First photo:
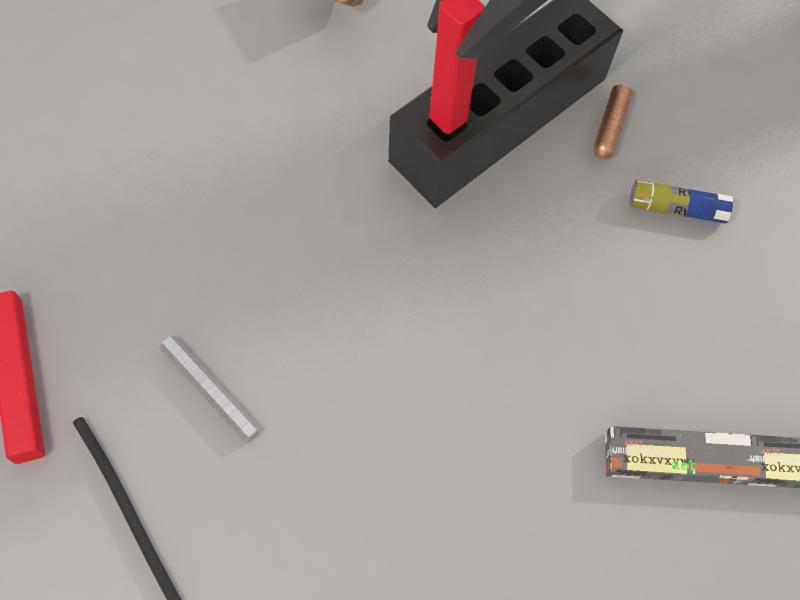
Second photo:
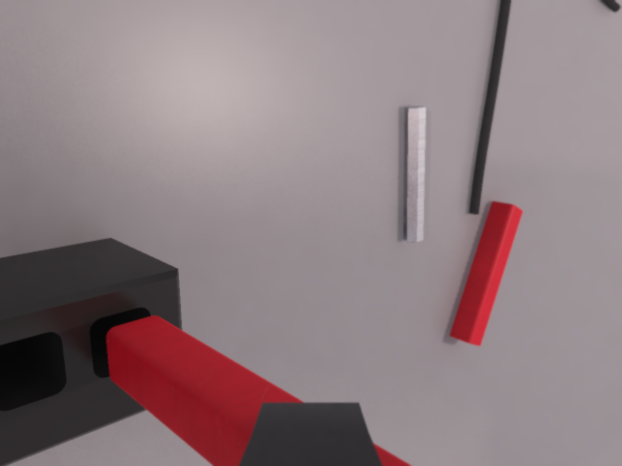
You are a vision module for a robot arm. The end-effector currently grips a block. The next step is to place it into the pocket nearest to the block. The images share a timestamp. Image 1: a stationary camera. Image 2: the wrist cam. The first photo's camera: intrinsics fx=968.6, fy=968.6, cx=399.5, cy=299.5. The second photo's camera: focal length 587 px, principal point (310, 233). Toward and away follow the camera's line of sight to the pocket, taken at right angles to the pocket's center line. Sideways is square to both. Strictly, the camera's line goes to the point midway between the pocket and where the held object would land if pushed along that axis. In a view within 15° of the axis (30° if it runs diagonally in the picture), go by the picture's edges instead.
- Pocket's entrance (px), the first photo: (447, 124)
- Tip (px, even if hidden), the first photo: (448, 117)
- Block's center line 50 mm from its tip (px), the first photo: (456, 53)
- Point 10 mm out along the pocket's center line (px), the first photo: (448, 112)
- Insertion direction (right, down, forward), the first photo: [-0.03, 0.40, 0.92]
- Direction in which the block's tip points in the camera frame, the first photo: [-0.02, 0.39, 0.92]
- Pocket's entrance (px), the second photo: (122, 342)
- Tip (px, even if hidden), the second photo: (135, 347)
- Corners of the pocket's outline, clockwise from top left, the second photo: (88, 321), (149, 304), (154, 361), (94, 381)
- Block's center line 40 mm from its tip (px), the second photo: (230, 414)
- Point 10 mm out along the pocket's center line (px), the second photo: (141, 355)
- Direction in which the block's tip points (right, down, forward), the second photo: [-0.68, -0.19, 0.71]
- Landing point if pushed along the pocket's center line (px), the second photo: (124, 339)
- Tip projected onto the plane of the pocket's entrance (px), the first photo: (447, 125)

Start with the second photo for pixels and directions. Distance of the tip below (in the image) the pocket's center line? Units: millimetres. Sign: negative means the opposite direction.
-0.7

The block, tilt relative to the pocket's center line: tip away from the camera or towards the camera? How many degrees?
0°
